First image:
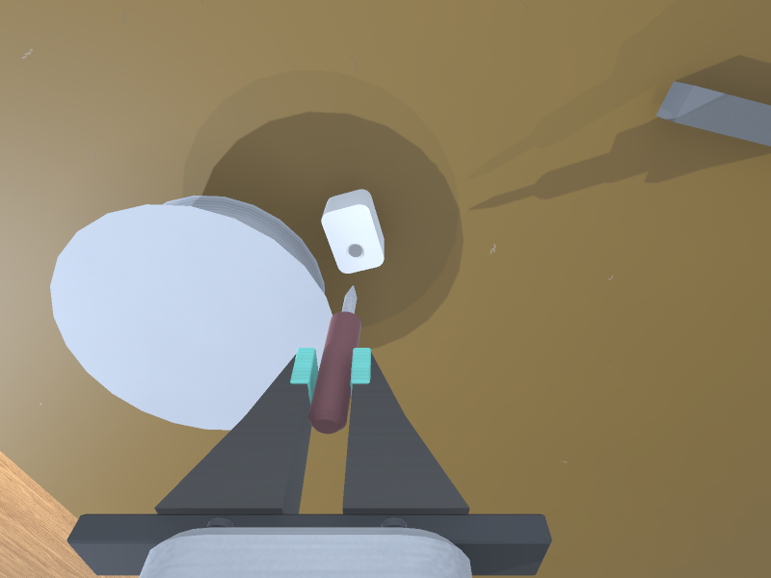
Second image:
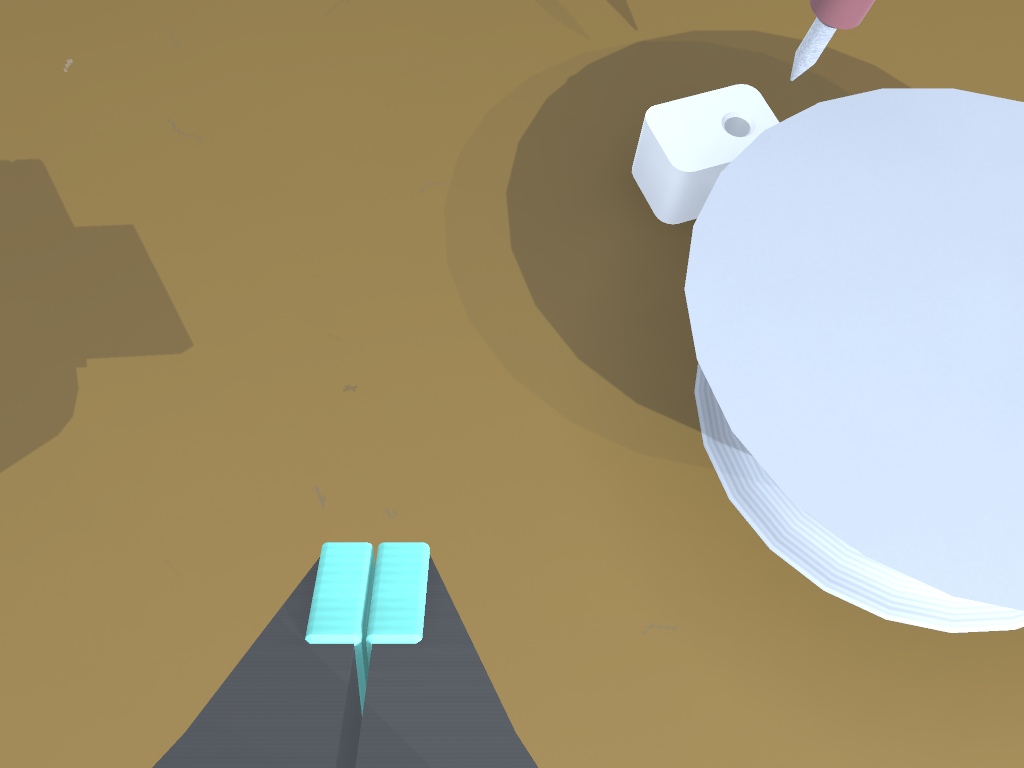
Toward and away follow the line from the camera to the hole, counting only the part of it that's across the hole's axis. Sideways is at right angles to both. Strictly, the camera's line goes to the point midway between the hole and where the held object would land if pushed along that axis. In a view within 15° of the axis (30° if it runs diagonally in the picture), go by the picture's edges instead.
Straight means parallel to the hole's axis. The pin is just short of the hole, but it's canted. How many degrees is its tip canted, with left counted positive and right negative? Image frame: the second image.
+8°
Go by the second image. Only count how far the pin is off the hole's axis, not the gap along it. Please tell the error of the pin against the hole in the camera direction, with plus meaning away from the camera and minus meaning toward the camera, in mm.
+3.5 mm
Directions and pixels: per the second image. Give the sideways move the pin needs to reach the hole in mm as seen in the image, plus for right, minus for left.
-7.4 mm
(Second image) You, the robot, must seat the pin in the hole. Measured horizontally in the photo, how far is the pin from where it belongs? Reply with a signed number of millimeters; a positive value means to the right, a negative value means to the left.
+7.4 mm
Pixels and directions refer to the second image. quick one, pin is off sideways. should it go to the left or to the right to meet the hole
to the left
